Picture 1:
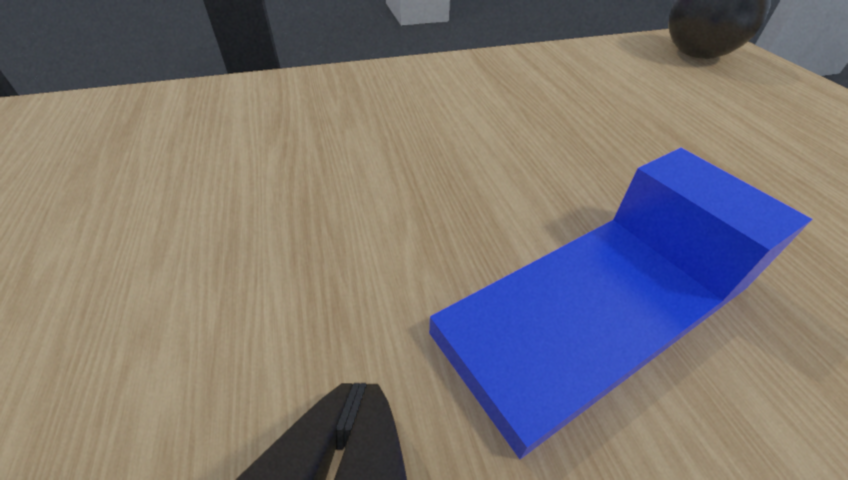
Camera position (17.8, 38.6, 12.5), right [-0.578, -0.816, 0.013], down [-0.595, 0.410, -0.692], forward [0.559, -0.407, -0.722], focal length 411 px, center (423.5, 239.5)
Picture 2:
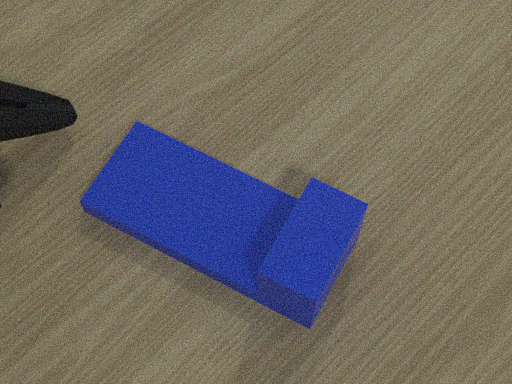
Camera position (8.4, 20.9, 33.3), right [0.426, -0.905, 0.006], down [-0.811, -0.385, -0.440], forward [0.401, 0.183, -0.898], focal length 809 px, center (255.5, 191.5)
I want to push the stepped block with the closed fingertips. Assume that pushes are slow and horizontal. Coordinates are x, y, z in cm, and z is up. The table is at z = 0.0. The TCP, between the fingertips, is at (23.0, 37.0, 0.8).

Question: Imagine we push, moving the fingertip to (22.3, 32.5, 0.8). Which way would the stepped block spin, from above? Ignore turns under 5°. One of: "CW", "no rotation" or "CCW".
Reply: no rotation

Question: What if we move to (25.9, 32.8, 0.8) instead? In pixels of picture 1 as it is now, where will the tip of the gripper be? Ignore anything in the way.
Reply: (420, 264)

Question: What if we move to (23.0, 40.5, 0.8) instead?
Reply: (242, 466)
